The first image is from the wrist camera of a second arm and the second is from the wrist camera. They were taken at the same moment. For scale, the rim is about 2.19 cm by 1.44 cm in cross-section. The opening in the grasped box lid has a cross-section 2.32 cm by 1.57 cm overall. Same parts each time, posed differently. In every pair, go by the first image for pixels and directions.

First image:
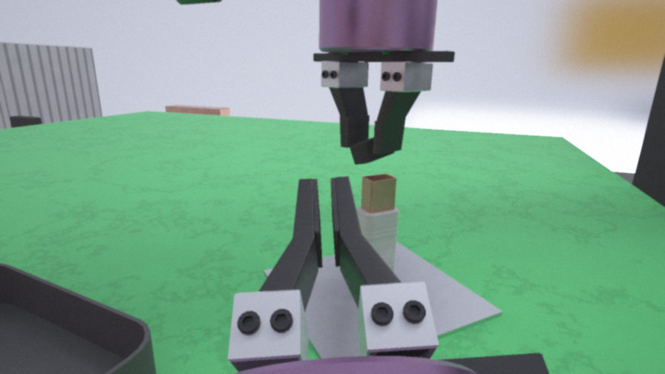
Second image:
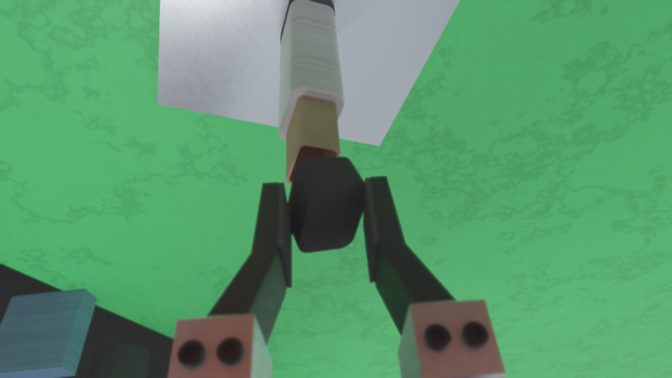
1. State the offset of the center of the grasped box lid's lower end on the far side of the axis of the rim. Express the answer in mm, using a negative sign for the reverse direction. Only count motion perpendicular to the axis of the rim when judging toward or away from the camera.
-2.7

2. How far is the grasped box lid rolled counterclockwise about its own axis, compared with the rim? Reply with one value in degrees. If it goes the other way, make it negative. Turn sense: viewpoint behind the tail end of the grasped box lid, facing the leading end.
2.7

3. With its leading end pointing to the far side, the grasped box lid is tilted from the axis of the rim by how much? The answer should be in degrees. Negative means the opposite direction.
-5.2

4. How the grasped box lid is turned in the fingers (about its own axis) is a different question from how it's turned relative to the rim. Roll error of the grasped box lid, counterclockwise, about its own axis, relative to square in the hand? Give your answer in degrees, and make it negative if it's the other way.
-15.1
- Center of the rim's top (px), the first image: (379, 177)
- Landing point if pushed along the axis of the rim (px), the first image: (373, 178)

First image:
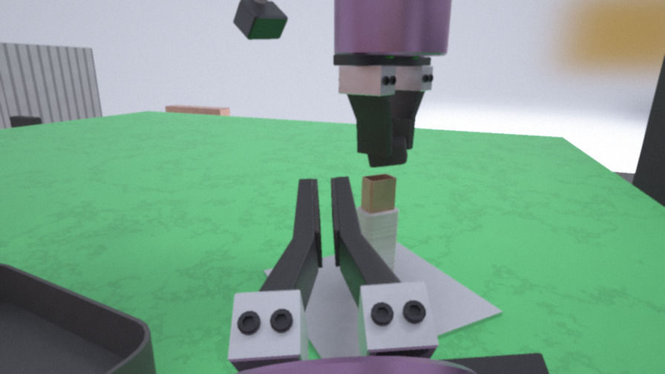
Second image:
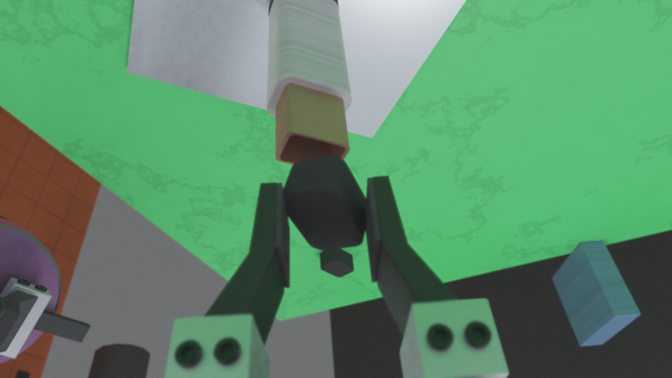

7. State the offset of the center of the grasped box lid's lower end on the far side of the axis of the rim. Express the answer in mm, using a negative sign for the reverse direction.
2.6

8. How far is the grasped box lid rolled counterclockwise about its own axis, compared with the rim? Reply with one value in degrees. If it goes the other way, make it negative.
-40.8

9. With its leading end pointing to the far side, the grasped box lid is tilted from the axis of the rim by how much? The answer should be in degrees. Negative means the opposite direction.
11.1

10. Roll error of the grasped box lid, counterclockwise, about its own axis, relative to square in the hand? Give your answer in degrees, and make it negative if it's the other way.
23.7
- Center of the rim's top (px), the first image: (379, 177)
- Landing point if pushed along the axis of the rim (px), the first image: (387, 176)
